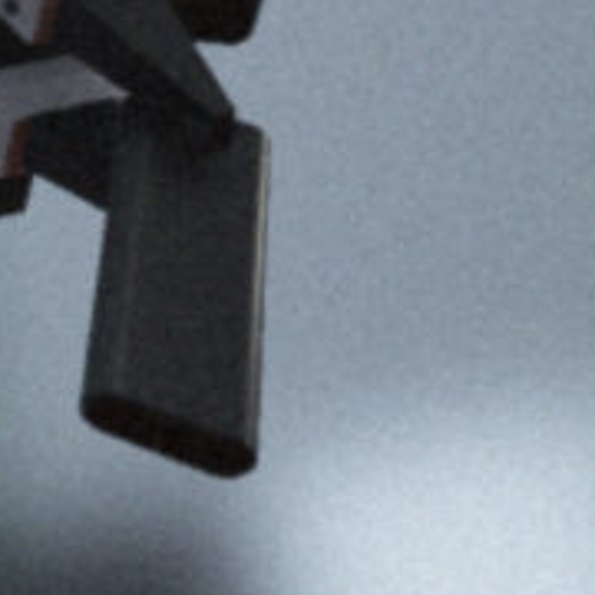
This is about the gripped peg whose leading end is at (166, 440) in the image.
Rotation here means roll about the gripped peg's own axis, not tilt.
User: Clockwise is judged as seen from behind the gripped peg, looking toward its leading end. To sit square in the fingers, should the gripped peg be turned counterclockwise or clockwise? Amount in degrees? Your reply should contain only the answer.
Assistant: Clockwise, 10°
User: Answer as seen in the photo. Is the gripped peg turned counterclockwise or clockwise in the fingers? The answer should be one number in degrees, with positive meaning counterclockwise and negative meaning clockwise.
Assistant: -10
